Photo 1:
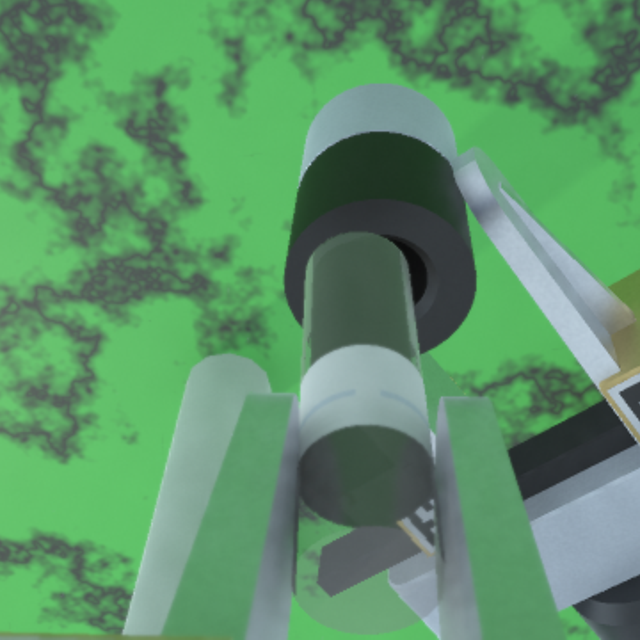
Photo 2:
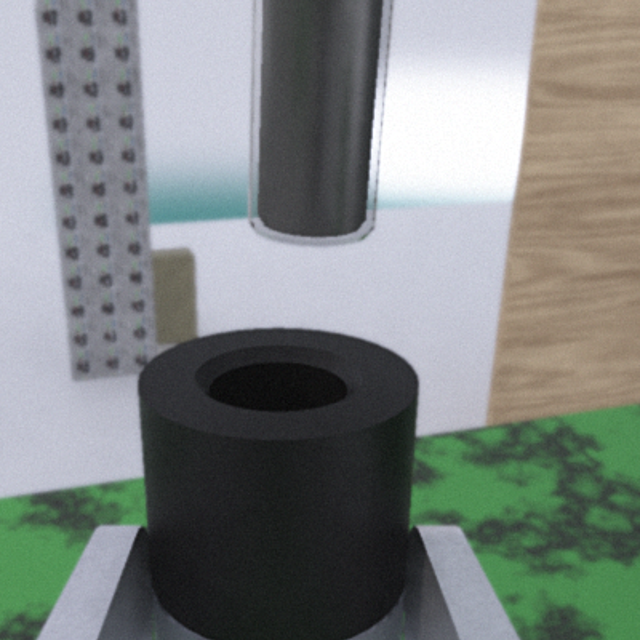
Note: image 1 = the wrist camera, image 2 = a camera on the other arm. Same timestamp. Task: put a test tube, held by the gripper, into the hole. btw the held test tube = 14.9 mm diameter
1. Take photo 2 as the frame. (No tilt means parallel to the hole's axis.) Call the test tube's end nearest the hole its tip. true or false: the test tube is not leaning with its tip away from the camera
false
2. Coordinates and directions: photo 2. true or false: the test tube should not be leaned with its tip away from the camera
true
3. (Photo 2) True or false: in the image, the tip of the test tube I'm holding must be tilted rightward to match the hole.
True
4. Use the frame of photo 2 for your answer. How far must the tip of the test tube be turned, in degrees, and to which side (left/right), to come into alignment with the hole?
2 degrees, right
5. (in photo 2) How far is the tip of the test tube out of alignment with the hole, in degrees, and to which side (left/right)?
2 degrees, left
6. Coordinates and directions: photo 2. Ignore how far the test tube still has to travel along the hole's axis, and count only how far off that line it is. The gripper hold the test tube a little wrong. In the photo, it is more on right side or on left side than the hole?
Right side
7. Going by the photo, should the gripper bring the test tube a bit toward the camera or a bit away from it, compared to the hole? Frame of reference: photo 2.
A bit toward the camera, 11 mm.
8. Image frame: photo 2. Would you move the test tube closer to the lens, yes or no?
Yes
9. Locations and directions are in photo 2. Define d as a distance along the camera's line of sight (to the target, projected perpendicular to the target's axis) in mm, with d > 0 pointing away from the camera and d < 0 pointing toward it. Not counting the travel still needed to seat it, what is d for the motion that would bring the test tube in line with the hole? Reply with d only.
-11
